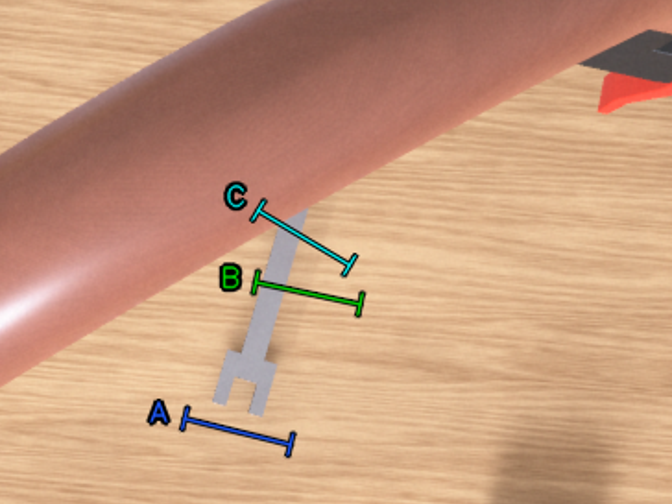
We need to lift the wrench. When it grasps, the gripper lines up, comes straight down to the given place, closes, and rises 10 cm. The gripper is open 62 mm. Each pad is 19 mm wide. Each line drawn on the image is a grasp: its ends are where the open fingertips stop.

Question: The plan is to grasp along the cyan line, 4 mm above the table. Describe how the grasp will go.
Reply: It's held firmly, and lifts cleanly.
